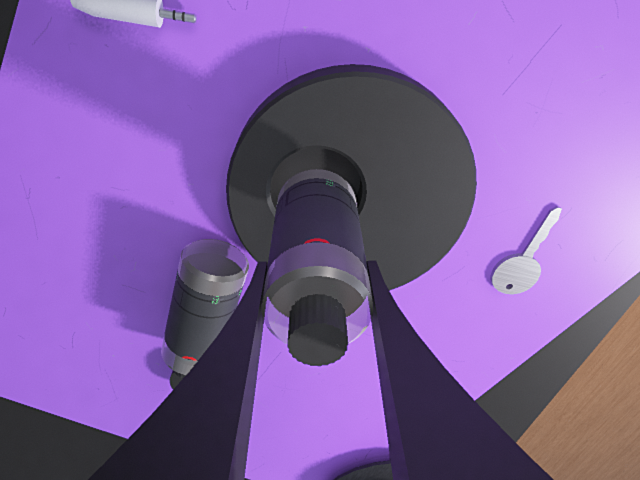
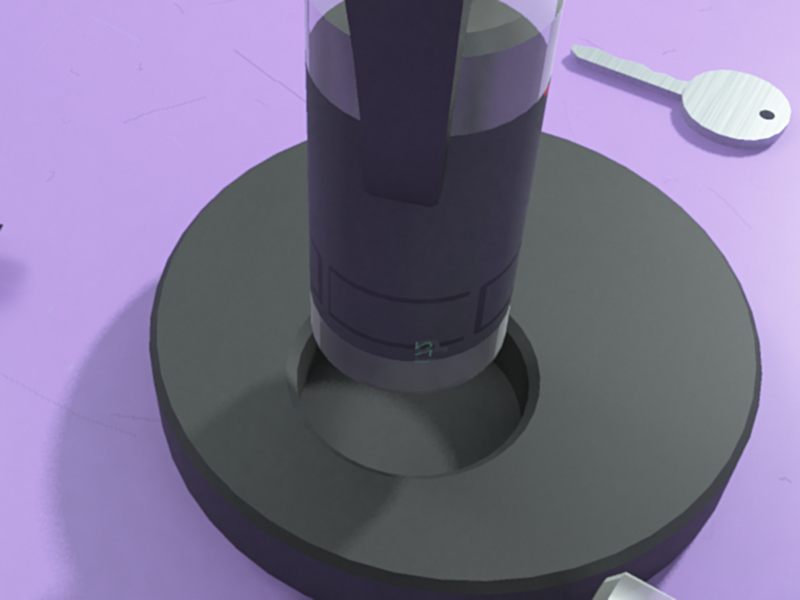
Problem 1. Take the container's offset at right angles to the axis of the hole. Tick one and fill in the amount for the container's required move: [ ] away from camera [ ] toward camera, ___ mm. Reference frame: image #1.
Away from camera, 2 mm
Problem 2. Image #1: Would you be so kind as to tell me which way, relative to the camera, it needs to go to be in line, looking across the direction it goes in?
Away from the camera
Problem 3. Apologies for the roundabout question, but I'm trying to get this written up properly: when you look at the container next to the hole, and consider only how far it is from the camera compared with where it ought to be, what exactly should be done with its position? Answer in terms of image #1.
Move it farther from the camera
